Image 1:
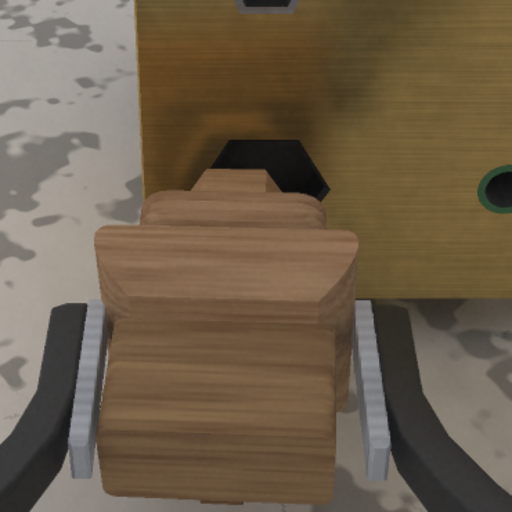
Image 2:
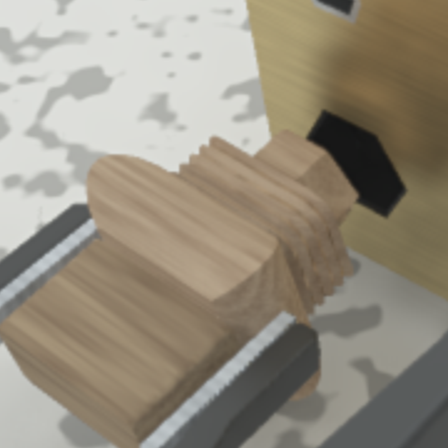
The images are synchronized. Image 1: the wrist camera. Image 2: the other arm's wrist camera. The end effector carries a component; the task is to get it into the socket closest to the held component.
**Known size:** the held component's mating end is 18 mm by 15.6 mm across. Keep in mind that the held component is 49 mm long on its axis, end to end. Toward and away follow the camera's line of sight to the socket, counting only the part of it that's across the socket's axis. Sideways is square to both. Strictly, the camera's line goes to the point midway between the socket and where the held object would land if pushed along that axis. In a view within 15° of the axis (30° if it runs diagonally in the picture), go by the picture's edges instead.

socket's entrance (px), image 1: (262, 189)
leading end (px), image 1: (237, 206)
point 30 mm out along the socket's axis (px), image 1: (267, 312)
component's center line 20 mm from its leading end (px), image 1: (229, 302)
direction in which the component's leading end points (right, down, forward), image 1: [0.08, -0.69, 0.72]
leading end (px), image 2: (317, 172)
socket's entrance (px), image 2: (355, 164)
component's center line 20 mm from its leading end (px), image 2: (223, 260)
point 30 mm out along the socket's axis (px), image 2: (217, 287)
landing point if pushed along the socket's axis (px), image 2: (335, 155)
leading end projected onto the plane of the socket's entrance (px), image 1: (236, 191)
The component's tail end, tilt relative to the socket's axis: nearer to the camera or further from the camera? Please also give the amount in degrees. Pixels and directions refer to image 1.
7° further
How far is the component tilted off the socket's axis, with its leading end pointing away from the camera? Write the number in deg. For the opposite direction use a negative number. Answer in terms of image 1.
-7
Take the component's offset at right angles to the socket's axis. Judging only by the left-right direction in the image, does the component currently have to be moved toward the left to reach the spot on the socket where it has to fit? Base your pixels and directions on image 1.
No
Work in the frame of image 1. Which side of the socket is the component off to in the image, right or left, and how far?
Left, 4.0 mm
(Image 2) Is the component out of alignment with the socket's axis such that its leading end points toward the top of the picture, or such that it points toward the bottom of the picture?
up
